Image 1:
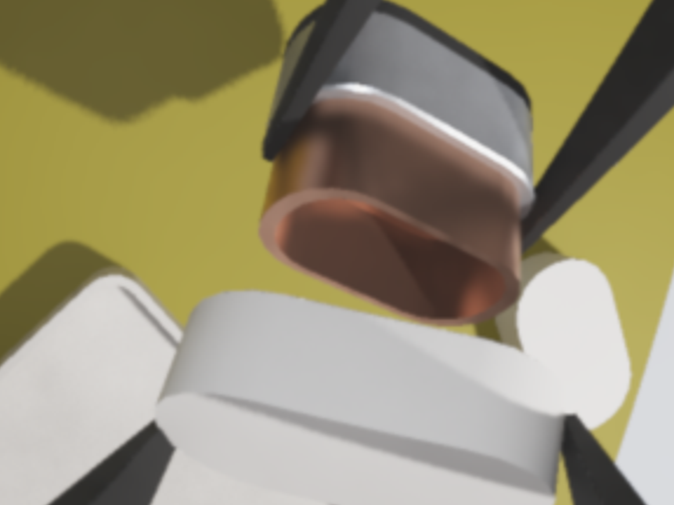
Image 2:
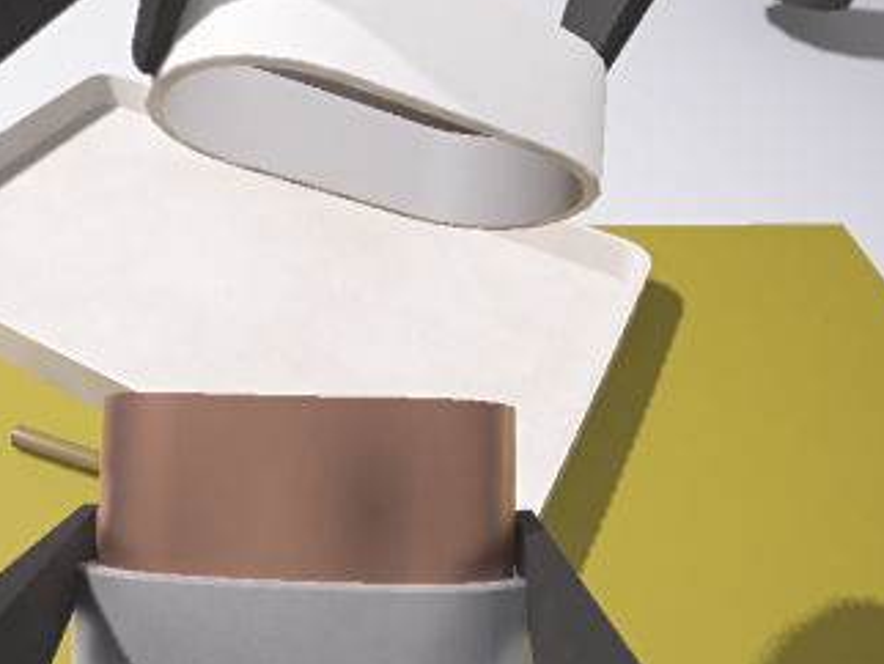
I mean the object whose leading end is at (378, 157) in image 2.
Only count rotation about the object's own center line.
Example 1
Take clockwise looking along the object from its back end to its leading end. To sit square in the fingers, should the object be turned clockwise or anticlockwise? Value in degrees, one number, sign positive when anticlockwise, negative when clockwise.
9

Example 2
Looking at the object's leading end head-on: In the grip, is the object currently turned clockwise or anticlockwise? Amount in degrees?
9° anticlockwise

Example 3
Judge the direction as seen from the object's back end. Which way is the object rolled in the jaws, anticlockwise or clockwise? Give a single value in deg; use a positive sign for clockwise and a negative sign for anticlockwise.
9
